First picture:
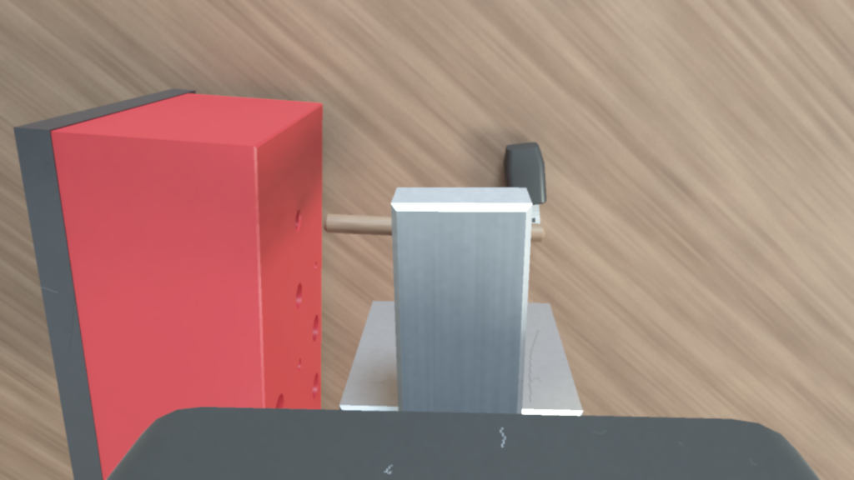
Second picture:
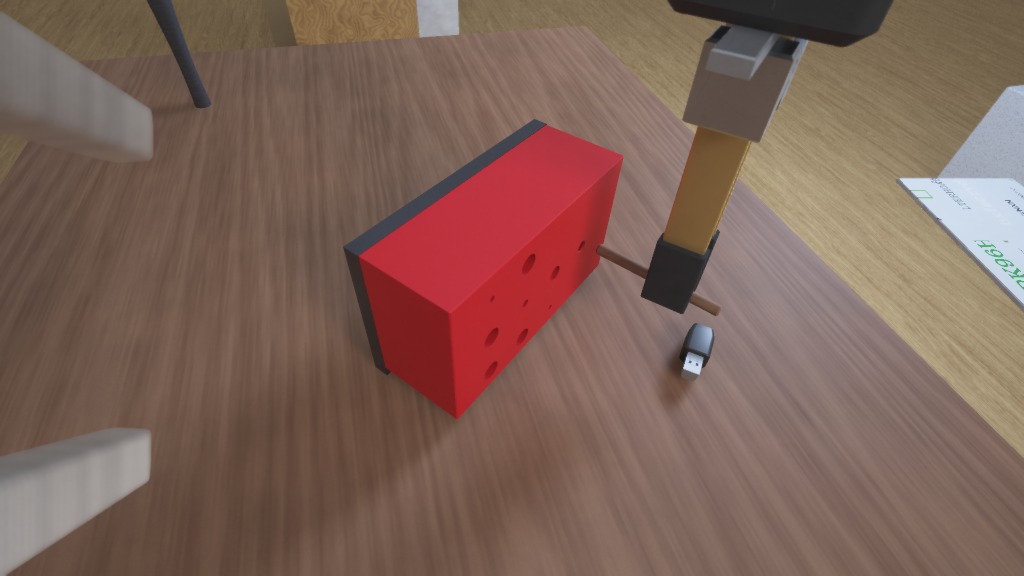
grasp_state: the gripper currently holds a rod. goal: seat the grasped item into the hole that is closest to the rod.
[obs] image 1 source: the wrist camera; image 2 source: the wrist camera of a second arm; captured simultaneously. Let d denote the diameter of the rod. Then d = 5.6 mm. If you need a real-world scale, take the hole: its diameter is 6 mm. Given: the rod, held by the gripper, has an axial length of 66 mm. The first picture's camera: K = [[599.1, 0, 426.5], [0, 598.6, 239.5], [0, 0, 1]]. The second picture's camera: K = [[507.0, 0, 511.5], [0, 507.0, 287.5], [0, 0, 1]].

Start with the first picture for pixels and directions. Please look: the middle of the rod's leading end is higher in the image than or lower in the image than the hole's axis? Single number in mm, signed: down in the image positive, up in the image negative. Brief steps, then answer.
Tip at [324, 223], hole at [298, 220]
Gap along the axis ≈ 8.7 mm
Pushed straight in, it lands at [295, 221]
Its miss has a component of 0.6 px down in the image
Scale that way ≈ 3.32 px/mm
Offset = 0.6 / 3.32 = 0.2 mm
Final answer: 0.2
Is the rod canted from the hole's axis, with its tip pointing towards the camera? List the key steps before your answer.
If it were straight, the rod would be seen about 80° from end-on
It's seen about 82° from end-on
Its rear end leans 82 - 80 = 2° away from the camera, so its tip points towards the camera
Final answer: yes
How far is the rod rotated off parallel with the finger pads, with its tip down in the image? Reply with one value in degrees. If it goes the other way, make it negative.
-4
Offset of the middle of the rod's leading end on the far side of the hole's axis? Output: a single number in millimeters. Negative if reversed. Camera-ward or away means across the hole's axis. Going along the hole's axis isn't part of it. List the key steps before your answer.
The first picture: tip at [324, 223], hole at [298, 220]
The second picture: tip at [597, 248], hole at [581, 246]
Let g be the gap along the axis, d the offset away from the first picture's camera, and s the offset downward in the first picture
s ≈ 0.2 mm
In the first picture it looks 7.8 mm out along the axis: 0.97 g + 0.22 d = 7.8
In the second picture it looks -2.9 mm across the axis (down is positive): 0.91 d + 0.41 s = -2.9
Solving: g = 8.8 mm, d = -3.3 mm
Final answer: -3.3
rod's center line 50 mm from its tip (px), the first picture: [491, 230]
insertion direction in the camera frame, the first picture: [-1.00, -0.07, 0.01]
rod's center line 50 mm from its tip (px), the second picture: [688, 295]
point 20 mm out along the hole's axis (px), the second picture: [615, 263]
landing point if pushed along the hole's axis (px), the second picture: [583, 241]
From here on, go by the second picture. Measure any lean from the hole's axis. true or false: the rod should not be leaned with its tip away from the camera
false
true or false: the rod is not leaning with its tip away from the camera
true
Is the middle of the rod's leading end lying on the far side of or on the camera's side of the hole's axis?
camera's side
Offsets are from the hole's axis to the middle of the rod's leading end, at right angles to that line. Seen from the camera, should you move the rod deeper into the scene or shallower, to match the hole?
Deeper
